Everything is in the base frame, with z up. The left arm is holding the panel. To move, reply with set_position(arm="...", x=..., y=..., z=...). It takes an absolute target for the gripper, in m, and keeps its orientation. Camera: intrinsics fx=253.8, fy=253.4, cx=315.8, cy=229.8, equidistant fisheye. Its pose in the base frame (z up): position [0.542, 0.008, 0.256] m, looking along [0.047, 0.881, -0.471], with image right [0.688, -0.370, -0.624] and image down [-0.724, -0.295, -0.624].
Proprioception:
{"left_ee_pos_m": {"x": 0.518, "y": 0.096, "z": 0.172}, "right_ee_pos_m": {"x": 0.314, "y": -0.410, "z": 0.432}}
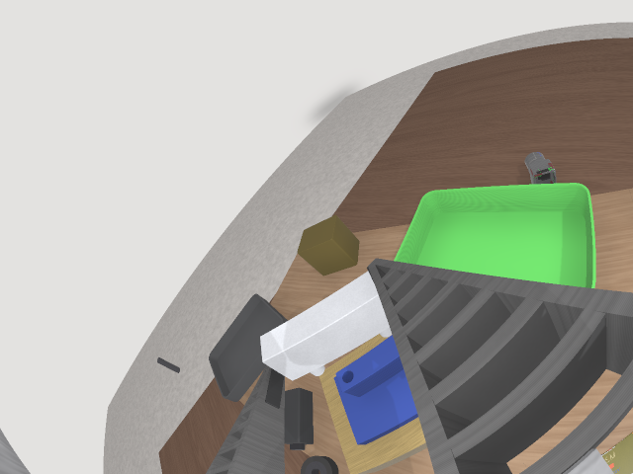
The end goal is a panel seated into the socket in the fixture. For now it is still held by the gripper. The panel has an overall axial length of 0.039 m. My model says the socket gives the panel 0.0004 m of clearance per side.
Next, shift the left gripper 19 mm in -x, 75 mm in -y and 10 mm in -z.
set_position(arm="left", x=0.499, y=0.021, z=0.162)
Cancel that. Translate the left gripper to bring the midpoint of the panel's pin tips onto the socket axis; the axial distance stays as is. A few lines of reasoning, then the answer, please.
Now at {"x": 0.518, "y": 0.096, "z": 0.172}
Move by {"x": 0.001, "y": 0.005, "z": 0.000}
x: 0.518 + 0.001 = 0.519
y: 0.096 + 0.005 = 0.101
z: 0.172 + 0.000 = 0.172
Answer: set_position(arm="left", x=0.519, y=0.101, z=0.172)
